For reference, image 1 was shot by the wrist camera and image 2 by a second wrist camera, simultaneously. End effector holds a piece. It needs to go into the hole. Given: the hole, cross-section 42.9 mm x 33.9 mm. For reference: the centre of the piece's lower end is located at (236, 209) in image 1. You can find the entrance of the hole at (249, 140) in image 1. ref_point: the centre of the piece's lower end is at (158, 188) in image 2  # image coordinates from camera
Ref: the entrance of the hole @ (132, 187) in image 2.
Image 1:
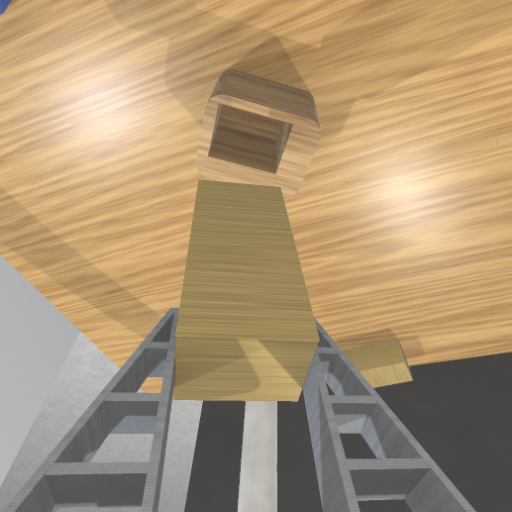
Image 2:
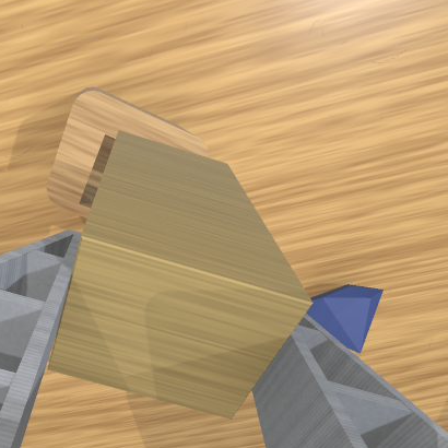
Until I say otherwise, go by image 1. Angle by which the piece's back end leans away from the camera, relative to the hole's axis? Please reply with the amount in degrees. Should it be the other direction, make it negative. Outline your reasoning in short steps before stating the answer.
Leading end at (236, 209)
50 mm back along its center line: (239, 279)
If it were straight, that would be at (224, 286)
The difference has a component of 8.1 px towards the camera
At about 1.8 px/mm, that's 8.1 / 1.8 = 4.5 mm
Its back end leans asin(4.5 / 50) = 5° that way, so its leading end points away from the camera
=> -5
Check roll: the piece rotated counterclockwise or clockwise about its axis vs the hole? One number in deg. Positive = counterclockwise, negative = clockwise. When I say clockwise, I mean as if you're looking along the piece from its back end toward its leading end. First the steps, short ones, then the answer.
Across its leading end, its midline runs from (196, 206) to (275, 212)
Matched to the hole, that would run from (197, 202) to (274, 216)
So it's rolled about 7° counterclockwise
=> 7
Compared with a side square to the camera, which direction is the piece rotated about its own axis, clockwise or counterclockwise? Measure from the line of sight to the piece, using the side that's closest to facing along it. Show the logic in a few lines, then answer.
Across its leading end, its midline runs from (196, 206) to (275, 212)
Square to the camera, that would run from (197, 211) to (275, 208)
So it's rolled about 8° clockwise
=> Clockwise
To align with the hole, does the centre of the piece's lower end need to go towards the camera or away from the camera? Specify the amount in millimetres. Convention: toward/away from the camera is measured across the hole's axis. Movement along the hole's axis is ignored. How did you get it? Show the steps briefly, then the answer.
Image 1: leading end at (236, 209), hole at (249, 140)
Image 2: leading end at (158, 188), hole at (132, 187)
Let g be the gap along the axis, d the offset away from image 1's camera, and s the offset to the right in image 1
s ≈ -0.6 mm
In image 1 it looks 33.7 mm out along the axis: 0.43 g + 0.9 d = 33.7
In image 2 it looks 4.1 mm out along the axis: 0.25 g - 0.75 d - 0.61 s = 4.1
Solving: g = 52.3 mm, d = 12.5 mm
=> 12.5 mm towards
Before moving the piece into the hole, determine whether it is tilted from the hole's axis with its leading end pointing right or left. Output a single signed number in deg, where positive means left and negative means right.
6
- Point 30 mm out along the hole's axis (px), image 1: (245, 165)
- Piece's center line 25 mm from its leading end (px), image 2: (159, 213)
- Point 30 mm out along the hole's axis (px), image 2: (139, 205)
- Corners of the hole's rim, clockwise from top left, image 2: (105, 134), (188, 170), (156, 234), (78, 203)
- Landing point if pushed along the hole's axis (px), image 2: (142, 161)
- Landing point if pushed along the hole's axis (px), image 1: (245, 159)
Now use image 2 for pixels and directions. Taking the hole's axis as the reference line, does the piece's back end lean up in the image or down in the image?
Down
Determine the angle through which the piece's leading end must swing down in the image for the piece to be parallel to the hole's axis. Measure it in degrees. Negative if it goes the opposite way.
3
